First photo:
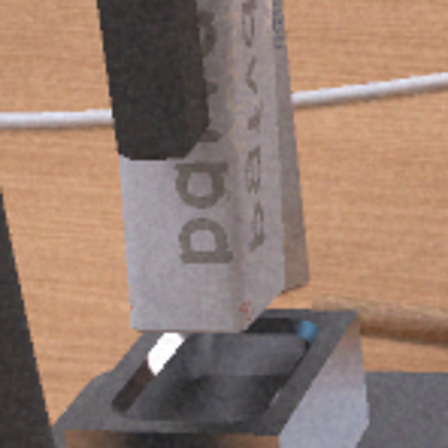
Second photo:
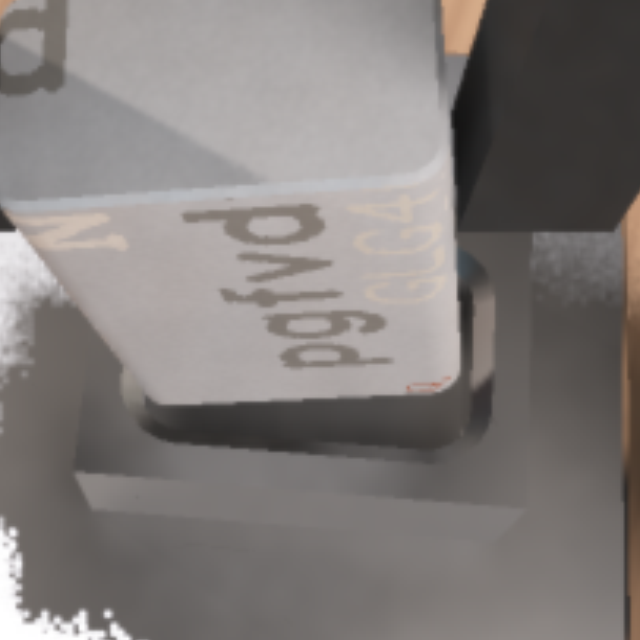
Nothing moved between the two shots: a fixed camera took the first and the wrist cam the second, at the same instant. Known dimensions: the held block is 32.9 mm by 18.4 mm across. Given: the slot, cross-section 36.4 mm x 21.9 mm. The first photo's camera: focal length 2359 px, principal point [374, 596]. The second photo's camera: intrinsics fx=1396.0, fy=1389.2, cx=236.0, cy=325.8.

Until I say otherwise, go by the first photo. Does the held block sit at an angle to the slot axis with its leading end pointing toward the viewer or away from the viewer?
toward

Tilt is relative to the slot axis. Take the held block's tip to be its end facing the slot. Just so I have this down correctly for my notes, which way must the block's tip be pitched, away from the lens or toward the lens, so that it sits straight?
Away

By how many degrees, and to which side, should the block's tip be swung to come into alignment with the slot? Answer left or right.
4 degrees, right

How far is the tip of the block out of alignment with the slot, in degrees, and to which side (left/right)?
4 degrees, left

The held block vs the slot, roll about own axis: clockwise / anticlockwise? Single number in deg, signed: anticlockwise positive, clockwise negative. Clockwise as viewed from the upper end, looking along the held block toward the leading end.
5

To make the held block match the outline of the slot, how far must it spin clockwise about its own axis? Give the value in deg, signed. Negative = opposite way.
5

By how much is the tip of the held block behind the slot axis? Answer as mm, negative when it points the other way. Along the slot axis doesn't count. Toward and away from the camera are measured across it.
2

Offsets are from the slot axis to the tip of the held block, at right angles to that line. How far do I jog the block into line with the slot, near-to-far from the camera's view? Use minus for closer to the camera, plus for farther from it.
-2 mm
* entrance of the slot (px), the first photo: [217, 367]
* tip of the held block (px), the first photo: [210, 309]
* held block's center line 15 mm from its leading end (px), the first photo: [205, 214]
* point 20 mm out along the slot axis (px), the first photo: [203, 247]
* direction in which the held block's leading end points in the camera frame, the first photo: [0.03, 0.94, 0.34]
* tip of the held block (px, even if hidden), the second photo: [298, 316]
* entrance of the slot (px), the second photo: [310, 339]
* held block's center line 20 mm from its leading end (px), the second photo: [270, 242]
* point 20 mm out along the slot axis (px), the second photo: [320, 275]
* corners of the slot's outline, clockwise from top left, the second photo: [155, 235], [478, 260], [472, 449], [135, 422]
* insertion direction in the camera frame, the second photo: [0.00, 0.32, 0.95]
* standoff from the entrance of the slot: 9 mm
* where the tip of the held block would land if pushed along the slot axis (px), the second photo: [294, 343]
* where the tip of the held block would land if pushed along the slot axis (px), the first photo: [217, 362]

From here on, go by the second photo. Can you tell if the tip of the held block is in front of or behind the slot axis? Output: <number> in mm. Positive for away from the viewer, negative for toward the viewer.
-1

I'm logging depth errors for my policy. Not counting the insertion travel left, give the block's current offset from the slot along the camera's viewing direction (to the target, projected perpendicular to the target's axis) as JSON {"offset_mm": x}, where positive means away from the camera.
{"offset_mm": -1}
